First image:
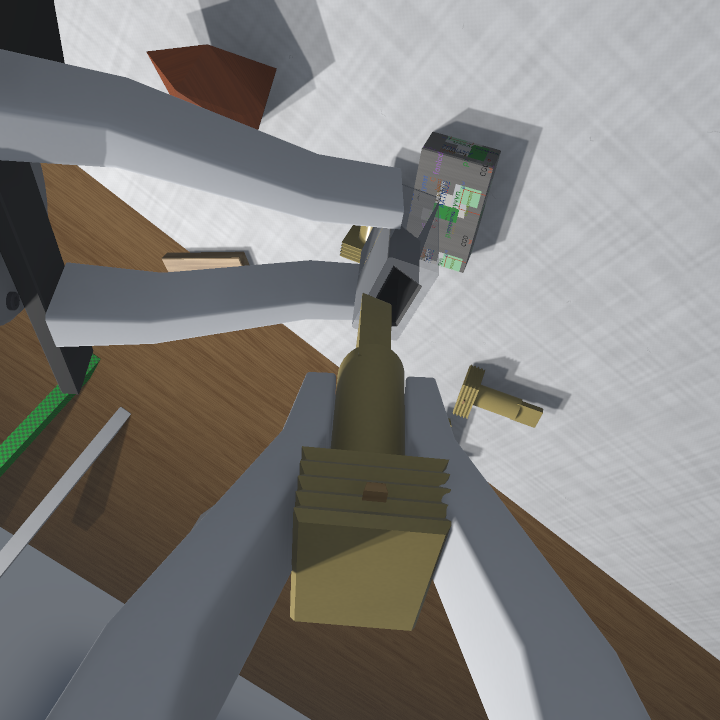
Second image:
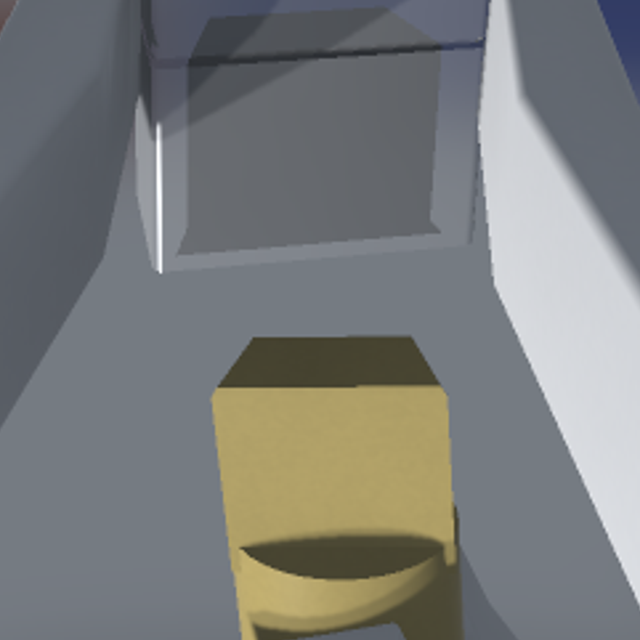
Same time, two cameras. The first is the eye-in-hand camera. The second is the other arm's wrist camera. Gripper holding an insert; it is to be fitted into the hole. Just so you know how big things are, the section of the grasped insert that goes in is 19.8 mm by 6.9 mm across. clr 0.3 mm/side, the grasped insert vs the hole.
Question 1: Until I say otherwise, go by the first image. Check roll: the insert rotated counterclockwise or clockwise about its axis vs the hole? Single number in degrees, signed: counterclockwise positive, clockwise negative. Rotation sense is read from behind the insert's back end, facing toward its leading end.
15

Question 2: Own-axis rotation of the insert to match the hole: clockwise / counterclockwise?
clockwise

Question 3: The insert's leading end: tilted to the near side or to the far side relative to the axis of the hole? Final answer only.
far side

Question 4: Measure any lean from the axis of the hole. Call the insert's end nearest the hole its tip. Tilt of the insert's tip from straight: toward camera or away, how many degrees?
Away, 6°

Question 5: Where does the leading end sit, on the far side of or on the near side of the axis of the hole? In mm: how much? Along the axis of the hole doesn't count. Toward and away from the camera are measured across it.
near side, 3.3 mm

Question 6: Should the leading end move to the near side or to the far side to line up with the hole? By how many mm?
far side, 3.3 mm

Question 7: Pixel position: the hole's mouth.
(392, 301)

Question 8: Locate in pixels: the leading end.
(373, 325)

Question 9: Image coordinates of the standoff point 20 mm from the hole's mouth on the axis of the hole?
(388, 362)

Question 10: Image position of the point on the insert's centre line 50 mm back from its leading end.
(364, 508)

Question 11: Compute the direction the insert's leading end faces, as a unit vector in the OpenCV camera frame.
[0.04, -0.70, 0.71]

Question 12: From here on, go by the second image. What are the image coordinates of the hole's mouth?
(301, 214)

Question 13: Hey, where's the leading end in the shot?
(329, 361)

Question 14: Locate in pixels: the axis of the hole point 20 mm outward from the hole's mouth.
(294, 405)

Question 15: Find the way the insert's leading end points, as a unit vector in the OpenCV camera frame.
[-0.09, -0.91, -0.40]

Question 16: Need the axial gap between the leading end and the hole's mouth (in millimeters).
11.6 mm

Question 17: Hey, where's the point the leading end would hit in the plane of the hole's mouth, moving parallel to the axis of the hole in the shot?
(334, 246)

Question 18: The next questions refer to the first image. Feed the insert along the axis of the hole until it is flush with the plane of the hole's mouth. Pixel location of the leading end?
(376, 291)
